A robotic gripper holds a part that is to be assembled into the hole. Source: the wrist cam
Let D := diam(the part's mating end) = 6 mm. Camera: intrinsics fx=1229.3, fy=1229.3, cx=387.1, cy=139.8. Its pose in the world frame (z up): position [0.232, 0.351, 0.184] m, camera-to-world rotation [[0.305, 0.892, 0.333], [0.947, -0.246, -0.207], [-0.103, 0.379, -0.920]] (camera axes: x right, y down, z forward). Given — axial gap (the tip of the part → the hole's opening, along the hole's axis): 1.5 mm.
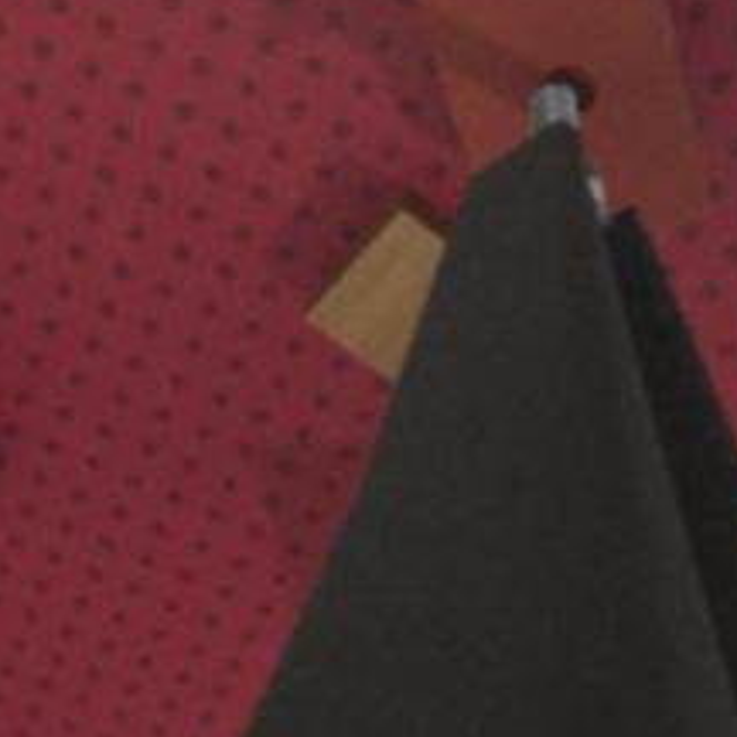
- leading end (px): x=553, y=105
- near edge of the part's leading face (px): x=551, y=84
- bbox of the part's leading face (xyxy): [530, 84, 576, 126]
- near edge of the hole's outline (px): x=566, y=65
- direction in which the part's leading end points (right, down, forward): [0.10, -0.38, 0.92]
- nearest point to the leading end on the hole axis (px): x=568, y=95
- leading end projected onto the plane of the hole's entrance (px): x=553, y=101

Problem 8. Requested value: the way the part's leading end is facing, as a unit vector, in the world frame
[0.00, 0.00, -1.00]

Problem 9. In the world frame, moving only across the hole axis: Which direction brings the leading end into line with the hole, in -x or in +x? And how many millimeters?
1 mm -x

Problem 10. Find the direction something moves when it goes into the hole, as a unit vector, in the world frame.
[0.00, 0.00, -1.00]

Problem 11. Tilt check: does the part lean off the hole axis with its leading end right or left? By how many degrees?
0 degrees

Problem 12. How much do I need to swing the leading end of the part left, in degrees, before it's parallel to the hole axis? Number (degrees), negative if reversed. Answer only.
0
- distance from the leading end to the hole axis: 2 mm
